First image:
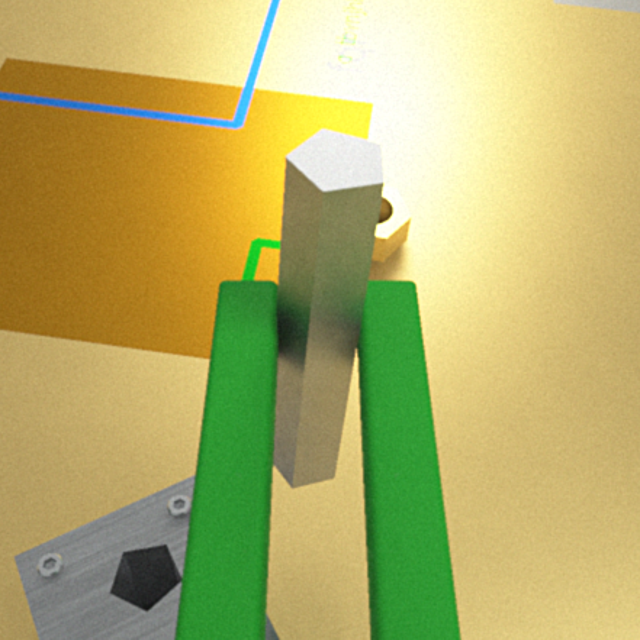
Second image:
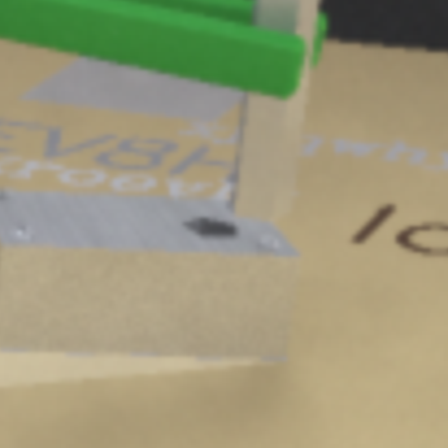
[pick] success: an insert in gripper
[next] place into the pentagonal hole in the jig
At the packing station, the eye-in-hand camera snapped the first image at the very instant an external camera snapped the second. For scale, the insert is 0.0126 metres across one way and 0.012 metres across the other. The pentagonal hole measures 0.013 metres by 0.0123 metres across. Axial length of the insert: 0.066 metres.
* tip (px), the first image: [304, 458]
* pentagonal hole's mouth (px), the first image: [145, 575]
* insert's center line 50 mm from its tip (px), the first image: [328, 254]
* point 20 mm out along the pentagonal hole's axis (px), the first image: [125, 518]
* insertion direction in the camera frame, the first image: [0.02, 0.70, 0.71]
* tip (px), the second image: [258, 209]
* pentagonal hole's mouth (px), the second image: [211, 227]
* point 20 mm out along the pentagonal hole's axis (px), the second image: [224, 140]
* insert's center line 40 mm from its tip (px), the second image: [281, 23]
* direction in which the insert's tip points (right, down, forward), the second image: [-0.03, 0.91, 0.40]
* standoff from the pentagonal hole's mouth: 15.6 mm
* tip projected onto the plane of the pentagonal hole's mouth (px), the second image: [248, 281]
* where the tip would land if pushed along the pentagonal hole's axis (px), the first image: [307, 504]

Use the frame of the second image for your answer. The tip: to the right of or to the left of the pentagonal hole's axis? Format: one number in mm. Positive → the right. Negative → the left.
+9.2

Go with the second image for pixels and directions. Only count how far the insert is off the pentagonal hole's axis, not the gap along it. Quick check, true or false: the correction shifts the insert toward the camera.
False

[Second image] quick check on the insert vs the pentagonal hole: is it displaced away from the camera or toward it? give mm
toward the camera, 30.9 mm

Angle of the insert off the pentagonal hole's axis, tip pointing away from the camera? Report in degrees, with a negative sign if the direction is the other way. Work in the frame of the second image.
+5.6

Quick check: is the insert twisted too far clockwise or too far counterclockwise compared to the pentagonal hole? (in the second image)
clockwise

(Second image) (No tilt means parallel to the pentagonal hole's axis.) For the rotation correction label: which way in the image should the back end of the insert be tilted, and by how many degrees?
Right, 1.6°

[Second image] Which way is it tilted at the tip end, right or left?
right

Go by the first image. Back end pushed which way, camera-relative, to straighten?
Away from the camera.

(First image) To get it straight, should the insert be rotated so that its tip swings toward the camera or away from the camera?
Toward the camera
